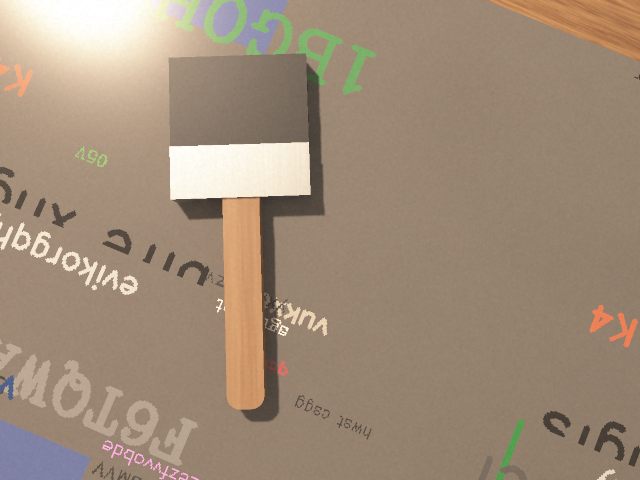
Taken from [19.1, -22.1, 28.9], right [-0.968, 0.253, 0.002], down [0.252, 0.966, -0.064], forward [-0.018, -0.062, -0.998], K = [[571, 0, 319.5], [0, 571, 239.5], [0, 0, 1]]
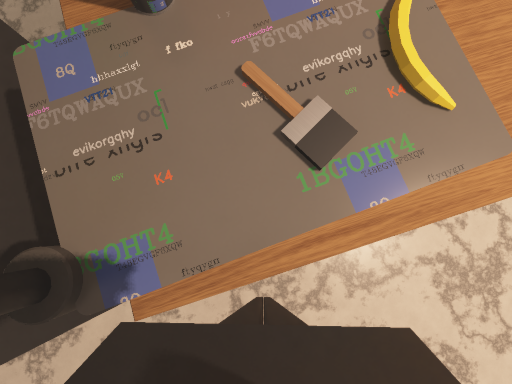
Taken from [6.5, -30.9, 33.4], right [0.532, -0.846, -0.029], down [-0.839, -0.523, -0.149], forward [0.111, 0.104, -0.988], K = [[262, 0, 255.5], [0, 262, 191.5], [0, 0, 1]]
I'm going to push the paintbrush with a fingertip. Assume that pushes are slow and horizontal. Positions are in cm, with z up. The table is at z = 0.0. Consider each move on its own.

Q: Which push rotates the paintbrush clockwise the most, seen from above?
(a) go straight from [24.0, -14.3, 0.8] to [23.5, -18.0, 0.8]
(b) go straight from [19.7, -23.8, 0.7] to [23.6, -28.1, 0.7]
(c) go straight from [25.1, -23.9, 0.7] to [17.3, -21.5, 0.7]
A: (b)

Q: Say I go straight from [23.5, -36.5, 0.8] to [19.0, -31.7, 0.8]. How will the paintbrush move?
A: It slides, and turns clockwise by about 15° (seen from above).

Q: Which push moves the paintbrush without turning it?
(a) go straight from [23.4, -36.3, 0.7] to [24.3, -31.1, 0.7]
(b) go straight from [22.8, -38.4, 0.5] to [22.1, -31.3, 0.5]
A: (b)

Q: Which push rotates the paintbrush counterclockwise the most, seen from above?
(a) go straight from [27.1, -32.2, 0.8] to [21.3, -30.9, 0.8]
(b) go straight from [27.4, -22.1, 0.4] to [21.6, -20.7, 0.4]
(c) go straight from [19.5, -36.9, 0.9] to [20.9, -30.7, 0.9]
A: (b)

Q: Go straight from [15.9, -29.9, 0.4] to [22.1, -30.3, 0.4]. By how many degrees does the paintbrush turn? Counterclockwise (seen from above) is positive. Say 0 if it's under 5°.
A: 23

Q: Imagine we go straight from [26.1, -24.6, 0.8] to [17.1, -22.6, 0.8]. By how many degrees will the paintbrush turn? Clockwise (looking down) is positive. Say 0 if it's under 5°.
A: -44

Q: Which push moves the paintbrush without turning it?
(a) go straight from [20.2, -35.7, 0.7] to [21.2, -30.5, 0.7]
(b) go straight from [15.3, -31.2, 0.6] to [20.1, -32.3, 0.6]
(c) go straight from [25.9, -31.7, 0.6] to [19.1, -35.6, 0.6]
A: (a)
